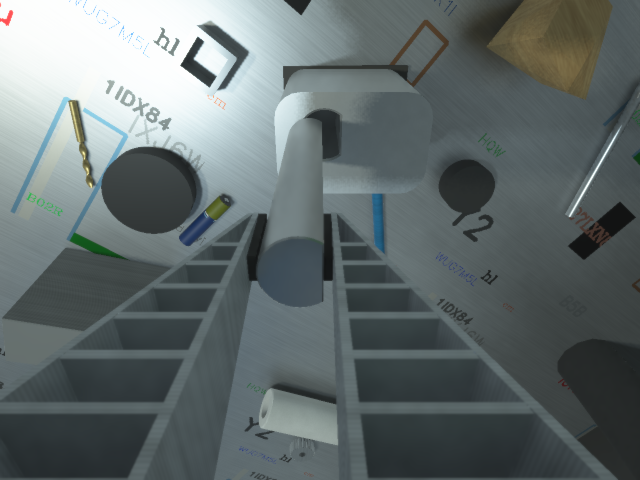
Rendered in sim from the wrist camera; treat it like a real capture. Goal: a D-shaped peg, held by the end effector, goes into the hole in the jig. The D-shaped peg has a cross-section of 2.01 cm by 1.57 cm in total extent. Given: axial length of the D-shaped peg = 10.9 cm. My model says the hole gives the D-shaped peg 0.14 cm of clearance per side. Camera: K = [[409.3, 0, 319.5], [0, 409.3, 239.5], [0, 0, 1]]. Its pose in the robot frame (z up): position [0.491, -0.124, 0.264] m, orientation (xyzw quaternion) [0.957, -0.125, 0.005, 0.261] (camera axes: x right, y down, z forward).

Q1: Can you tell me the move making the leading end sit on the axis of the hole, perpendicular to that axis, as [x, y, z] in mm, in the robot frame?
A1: [7.1, -0.1, 0.5]
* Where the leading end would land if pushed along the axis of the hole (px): [309, 139]
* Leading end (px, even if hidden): [309, 139]
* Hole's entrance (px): [324, 135]
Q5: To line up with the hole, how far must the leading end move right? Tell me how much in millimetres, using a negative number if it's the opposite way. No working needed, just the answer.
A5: 7
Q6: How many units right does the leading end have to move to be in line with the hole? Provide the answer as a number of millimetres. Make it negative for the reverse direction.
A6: 7
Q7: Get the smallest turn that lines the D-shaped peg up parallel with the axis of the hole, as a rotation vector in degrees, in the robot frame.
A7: [0, 0, 0]
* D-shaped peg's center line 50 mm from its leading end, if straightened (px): [306, 180]
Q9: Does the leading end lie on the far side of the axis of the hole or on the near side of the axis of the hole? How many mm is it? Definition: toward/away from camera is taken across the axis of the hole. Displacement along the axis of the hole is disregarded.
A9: Far side, 2 mm
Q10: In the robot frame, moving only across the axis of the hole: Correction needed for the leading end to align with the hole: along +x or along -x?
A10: +x
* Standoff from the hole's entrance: 1 mm
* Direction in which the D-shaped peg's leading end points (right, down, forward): [0.00, -0.50, 0.87]
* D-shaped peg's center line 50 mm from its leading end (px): [306, 180]
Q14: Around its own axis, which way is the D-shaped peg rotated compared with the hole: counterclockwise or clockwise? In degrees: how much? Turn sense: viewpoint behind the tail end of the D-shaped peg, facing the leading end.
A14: 0 deg
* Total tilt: 0 deg
